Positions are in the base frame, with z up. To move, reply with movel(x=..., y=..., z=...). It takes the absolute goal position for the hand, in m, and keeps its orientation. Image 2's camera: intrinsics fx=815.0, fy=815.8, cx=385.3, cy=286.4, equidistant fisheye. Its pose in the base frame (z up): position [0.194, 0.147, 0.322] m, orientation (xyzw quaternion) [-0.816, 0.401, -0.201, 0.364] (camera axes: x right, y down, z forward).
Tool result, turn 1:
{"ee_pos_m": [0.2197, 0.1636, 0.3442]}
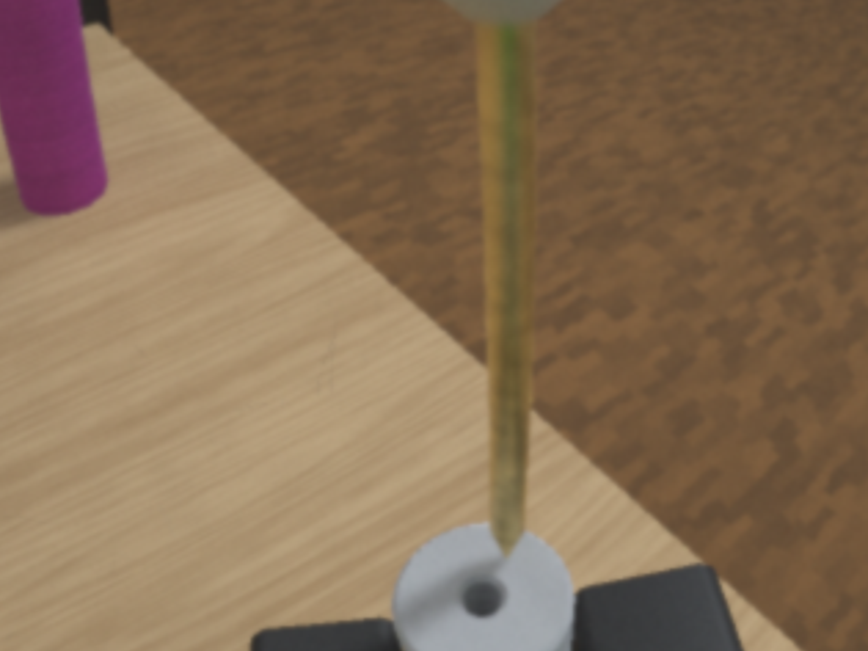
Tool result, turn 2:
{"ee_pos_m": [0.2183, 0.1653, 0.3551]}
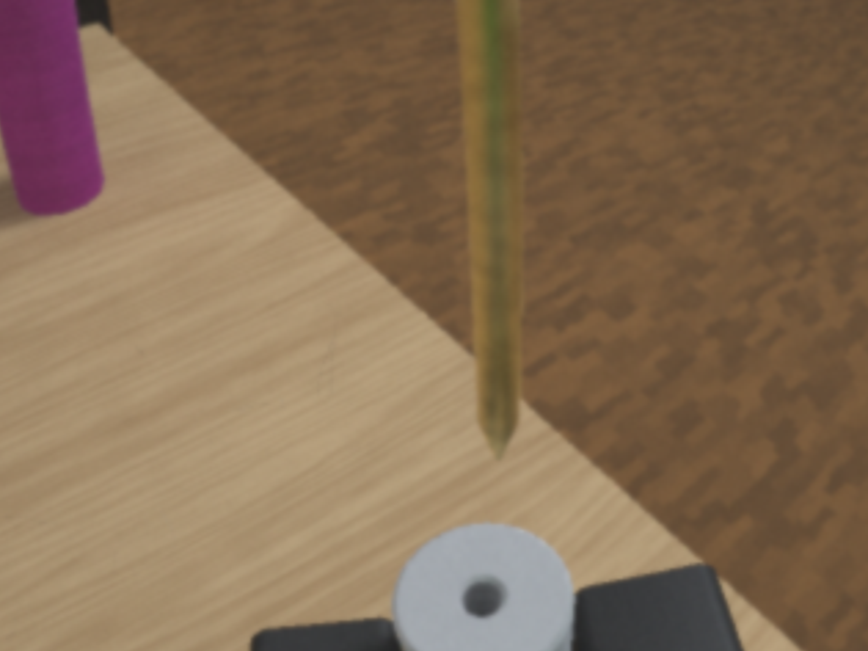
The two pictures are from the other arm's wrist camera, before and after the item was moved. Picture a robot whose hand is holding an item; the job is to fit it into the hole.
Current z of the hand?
0.3551 m

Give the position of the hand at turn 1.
[0.2197, 0.1636, 0.3442]
